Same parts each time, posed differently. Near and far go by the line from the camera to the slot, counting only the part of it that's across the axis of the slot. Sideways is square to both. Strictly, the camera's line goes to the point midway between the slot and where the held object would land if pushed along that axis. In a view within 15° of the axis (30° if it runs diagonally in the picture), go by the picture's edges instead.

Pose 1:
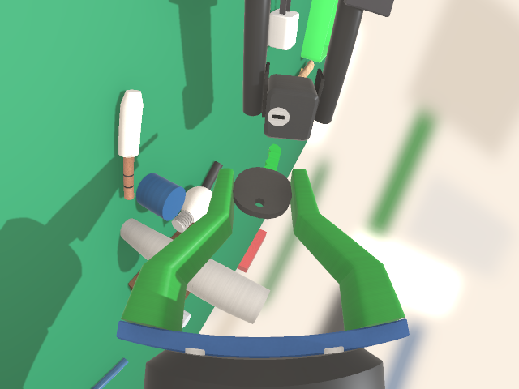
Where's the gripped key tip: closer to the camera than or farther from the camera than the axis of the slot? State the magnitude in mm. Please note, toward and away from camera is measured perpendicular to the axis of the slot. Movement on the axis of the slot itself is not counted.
farther, 0.3 mm

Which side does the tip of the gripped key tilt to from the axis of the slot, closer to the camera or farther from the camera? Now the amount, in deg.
0°

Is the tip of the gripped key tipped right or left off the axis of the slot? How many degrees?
right, 8°
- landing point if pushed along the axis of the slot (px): (275, 117)
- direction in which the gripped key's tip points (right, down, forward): [0.21, -0.75, 0.62]

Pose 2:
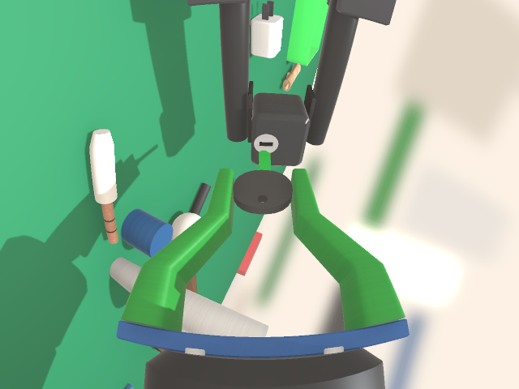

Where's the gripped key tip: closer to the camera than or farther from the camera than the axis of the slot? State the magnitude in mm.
closer, 0.1 mm

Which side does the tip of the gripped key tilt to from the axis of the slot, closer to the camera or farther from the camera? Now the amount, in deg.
farther, 9°

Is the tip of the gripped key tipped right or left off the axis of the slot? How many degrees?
right, 1°
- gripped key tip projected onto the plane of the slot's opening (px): (263, 144)
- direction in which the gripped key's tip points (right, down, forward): [0.02, -0.65, 0.76]

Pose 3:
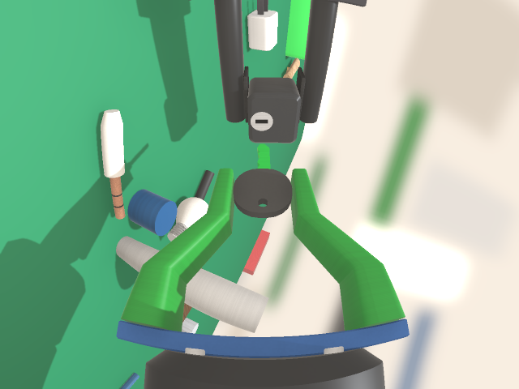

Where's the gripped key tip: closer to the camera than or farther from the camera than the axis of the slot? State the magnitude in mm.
0.0 mm

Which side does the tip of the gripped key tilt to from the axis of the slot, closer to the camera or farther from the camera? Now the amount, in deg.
0°

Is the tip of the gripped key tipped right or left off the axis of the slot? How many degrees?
0°
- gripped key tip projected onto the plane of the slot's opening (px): (261, 121)
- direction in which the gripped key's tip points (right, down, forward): [0.00, -0.76, 0.65]

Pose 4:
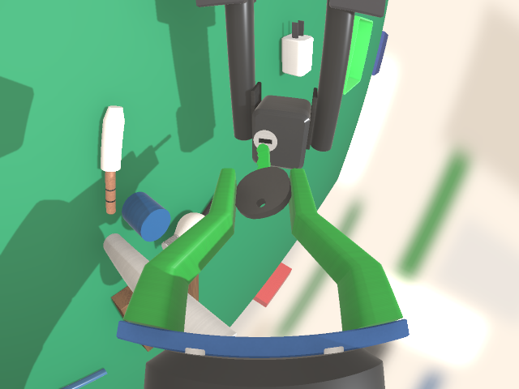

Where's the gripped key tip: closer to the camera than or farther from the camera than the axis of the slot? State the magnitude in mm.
closer, 1.6 mm

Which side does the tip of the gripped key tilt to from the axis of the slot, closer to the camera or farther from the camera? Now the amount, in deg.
closer, 3°

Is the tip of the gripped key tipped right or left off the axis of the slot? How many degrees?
left, 15°
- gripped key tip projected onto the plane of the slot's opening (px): (265, 138)
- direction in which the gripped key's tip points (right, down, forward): [0.00, -0.76, 0.65]

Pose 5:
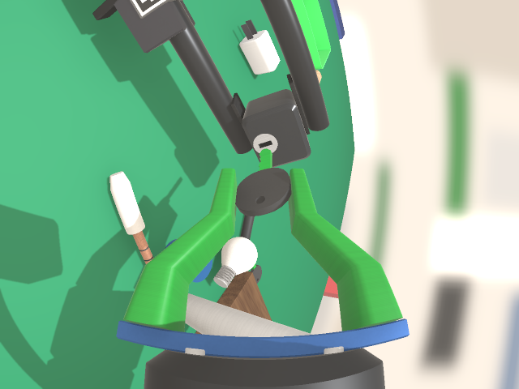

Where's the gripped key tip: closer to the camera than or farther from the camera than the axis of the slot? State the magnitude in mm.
closer, 0.1 mm

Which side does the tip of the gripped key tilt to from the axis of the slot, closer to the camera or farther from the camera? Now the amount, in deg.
0°

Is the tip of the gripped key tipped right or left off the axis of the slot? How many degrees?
0°
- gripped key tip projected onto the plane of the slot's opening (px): (265, 144)
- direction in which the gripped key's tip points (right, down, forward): [0.05, -0.68, 0.73]
